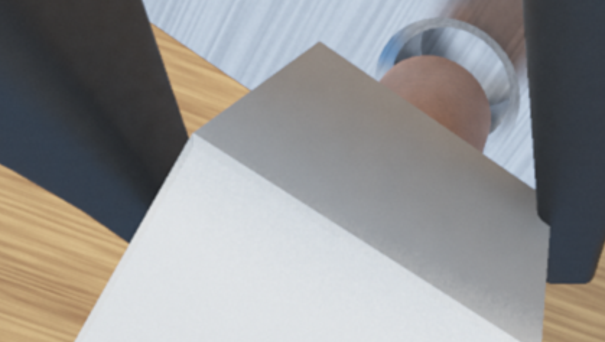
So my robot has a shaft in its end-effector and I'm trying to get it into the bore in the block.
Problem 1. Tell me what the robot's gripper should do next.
Tilt the shaft's back end 8° to the left and 8° toward the bottom of the picture, pivoting on its leading end. Then push it straight in.

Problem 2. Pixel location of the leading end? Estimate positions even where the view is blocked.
(433, 113)

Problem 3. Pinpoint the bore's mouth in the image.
(447, 92)

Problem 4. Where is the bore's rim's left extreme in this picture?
(387, 89)

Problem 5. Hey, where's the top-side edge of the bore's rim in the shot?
(442, 31)

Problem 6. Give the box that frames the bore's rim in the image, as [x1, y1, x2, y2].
[388, 31, 507, 149]

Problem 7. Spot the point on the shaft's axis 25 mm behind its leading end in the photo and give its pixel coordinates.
(405, 162)

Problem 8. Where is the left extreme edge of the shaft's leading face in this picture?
(388, 112)

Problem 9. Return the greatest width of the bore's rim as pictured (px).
126

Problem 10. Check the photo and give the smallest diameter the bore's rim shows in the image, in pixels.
111

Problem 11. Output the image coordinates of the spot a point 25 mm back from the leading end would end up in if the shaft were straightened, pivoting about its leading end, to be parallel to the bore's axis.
(379, 187)

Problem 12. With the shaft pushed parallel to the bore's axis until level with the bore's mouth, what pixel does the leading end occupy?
(447, 93)

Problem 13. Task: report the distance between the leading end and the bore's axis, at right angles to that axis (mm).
0
